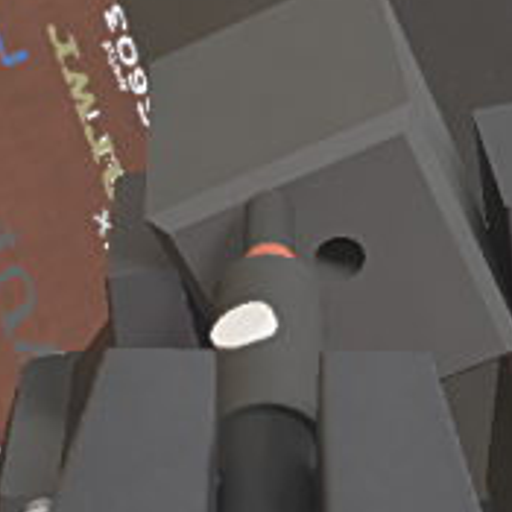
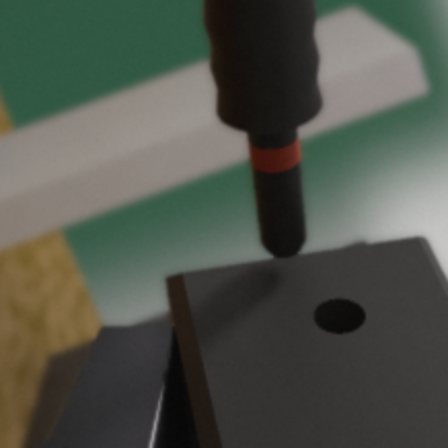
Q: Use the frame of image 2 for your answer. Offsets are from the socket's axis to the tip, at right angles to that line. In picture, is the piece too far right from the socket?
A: No
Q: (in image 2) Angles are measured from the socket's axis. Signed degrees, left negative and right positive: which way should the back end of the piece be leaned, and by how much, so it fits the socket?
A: +3°
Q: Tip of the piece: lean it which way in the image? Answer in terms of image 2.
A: Left
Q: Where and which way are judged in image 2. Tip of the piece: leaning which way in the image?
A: Right
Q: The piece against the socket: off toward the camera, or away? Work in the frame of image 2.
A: away
